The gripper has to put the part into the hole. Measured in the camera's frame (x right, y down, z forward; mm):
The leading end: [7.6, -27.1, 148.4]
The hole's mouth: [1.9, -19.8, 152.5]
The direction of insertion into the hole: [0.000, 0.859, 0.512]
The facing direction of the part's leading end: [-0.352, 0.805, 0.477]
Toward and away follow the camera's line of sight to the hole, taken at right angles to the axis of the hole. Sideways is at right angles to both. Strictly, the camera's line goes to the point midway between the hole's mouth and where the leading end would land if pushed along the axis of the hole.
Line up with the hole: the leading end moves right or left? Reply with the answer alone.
Left
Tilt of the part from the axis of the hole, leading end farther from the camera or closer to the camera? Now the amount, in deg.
1° closer
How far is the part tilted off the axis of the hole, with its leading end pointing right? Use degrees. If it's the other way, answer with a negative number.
-21
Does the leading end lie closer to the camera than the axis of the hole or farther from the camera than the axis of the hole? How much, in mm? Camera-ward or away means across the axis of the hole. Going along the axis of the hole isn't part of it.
0.4 mm farther
